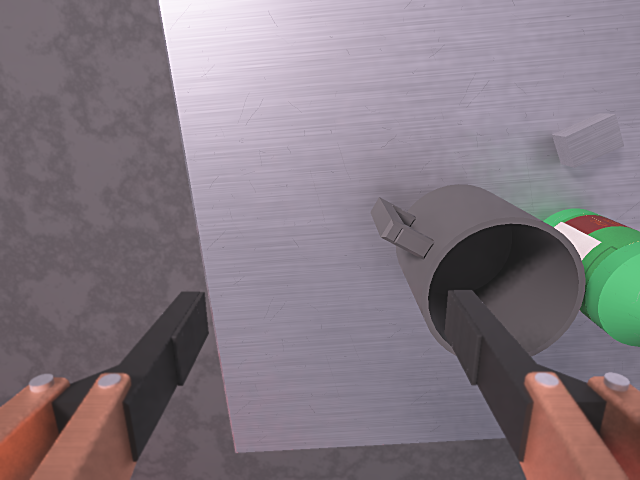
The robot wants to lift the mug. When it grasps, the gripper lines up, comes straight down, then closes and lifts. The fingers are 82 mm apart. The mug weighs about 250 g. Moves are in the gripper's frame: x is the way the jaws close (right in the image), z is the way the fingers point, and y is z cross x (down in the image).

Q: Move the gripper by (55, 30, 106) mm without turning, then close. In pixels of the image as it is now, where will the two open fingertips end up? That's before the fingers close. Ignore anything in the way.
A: (349, 273) and (487, 273)

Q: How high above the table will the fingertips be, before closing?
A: 66 mm

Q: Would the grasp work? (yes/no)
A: yes

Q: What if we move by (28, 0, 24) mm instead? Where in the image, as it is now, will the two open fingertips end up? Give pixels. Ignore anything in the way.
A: (292, 284) and (500, 283)

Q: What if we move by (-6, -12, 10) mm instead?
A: (194, 268) and (424, 267)

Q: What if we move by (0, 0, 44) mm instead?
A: (232, 266) and (419, 265)
